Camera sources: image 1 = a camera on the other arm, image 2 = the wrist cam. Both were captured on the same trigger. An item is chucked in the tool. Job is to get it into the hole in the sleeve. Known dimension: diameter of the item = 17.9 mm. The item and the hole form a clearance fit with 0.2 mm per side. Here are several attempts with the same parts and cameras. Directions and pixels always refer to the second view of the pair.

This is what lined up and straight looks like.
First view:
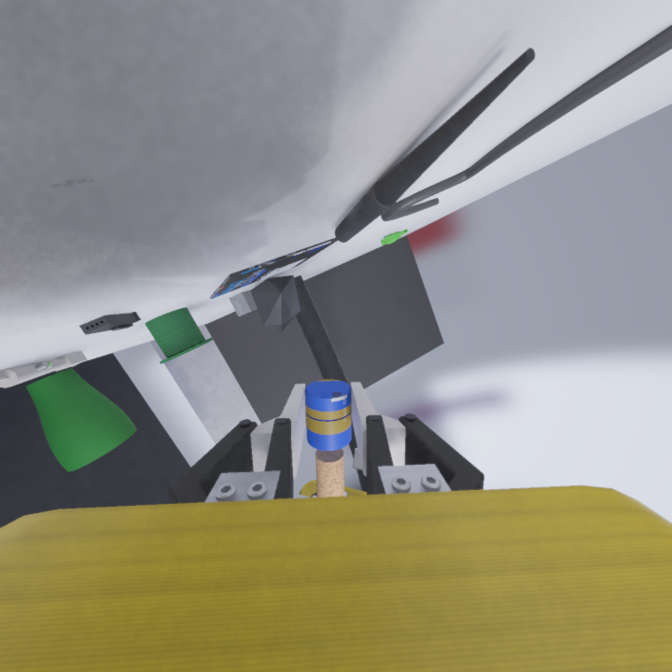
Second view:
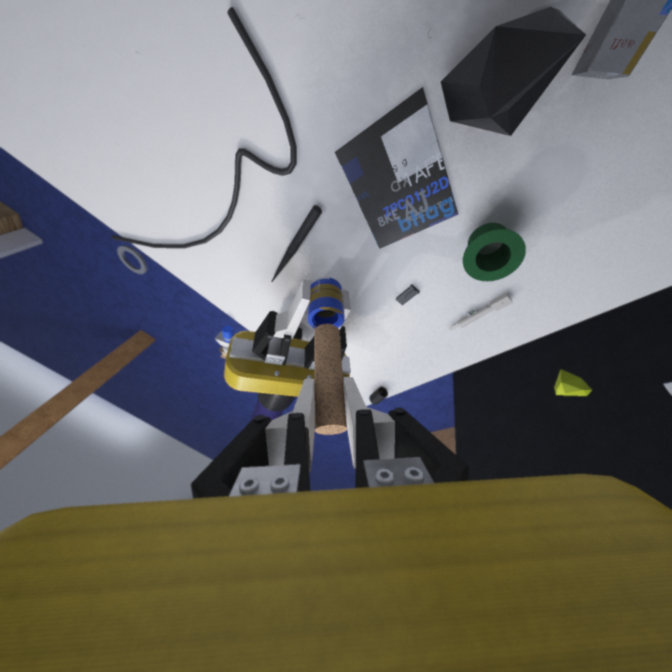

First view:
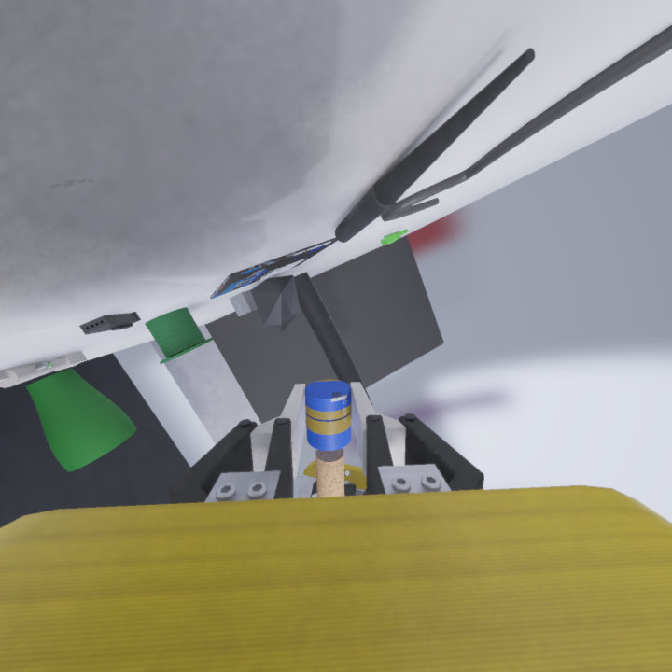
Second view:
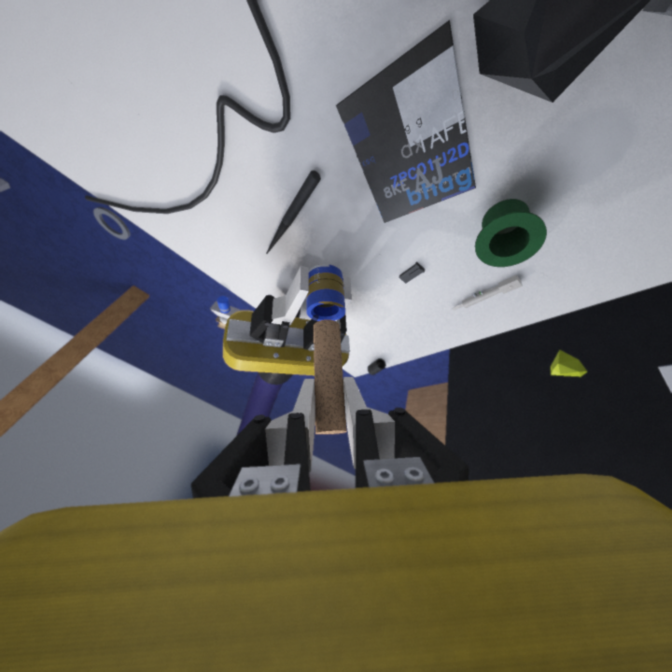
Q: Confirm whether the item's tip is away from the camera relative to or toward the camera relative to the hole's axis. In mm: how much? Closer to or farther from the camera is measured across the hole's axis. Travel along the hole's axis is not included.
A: Toward, 0.1 mm
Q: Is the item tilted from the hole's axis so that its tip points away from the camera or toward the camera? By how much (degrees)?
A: 0 degrees
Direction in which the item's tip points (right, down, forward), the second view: [-0.05, -0.90, 0.44]

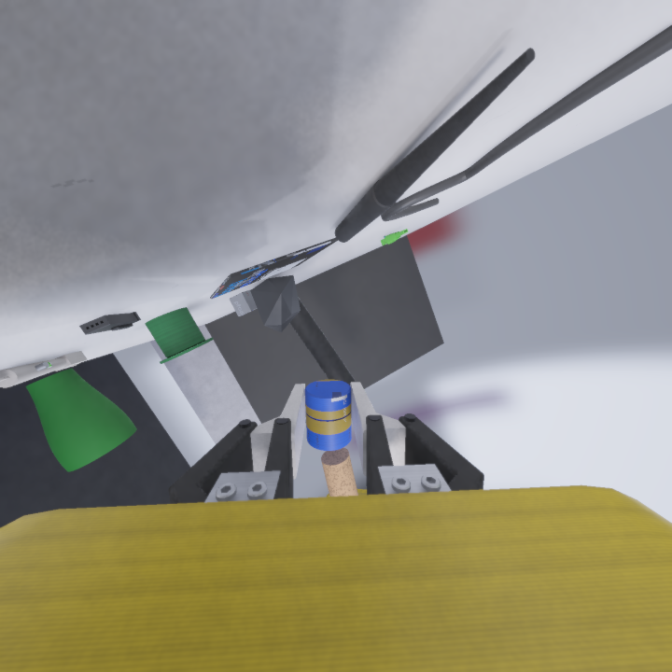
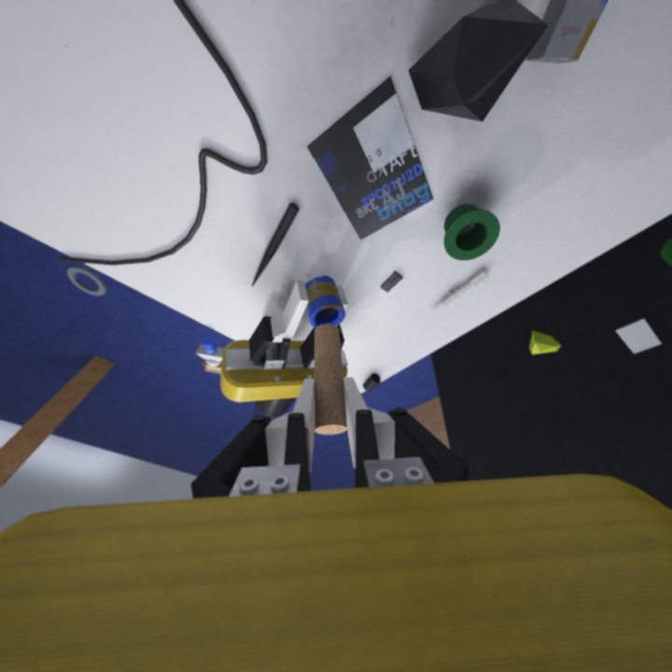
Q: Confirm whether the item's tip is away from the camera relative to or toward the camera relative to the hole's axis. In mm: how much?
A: Toward, 0.6 mm
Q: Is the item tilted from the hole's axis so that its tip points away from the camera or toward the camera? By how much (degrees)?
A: Away, 3 degrees
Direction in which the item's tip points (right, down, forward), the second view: [-0.05, -0.80, 0.59]
